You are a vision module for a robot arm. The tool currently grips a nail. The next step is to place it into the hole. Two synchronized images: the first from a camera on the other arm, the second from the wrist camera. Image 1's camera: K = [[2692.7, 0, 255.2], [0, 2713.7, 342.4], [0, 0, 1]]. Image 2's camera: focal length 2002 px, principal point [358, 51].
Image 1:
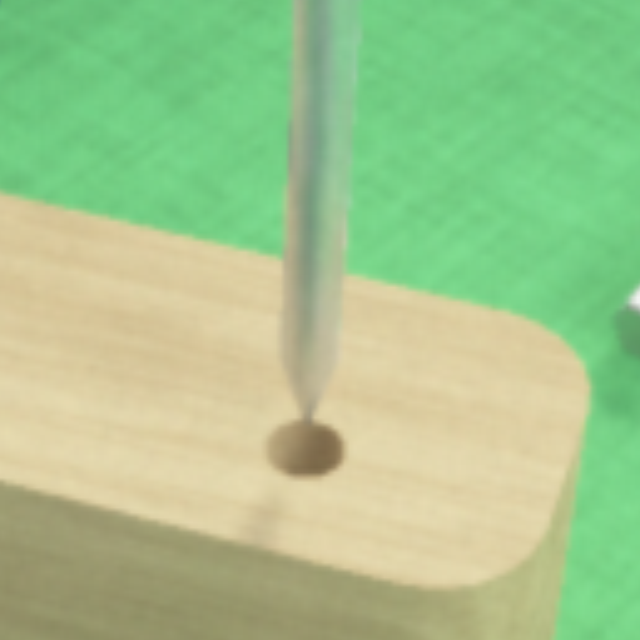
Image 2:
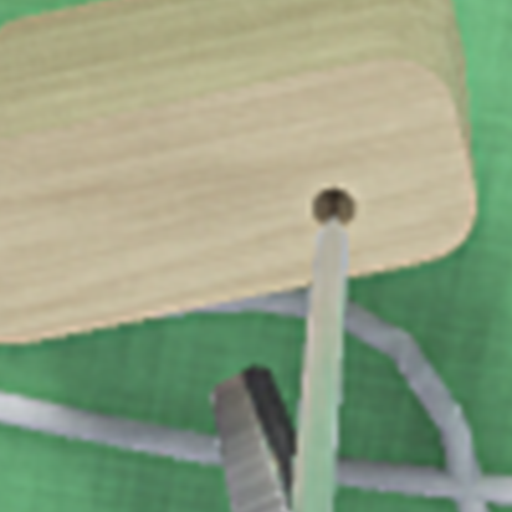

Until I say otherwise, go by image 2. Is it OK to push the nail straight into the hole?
Yes. It's lined up and straight, so slide it straight in.
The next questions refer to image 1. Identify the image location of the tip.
[306, 421]
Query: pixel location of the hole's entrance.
[305, 448]
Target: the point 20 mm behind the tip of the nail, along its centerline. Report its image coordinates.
[322, 107]
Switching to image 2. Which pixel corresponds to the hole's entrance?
[334, 208]
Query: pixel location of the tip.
[333, 217]
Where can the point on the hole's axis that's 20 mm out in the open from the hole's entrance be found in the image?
[326, 313]
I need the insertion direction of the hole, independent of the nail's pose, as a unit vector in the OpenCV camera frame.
[0.02, -0.37, 0.93]
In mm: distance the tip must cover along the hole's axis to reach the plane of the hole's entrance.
2.0 mm
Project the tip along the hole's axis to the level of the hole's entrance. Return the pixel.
[334, 208]
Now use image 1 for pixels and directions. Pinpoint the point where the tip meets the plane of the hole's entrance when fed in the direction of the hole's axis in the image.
[305, 448]
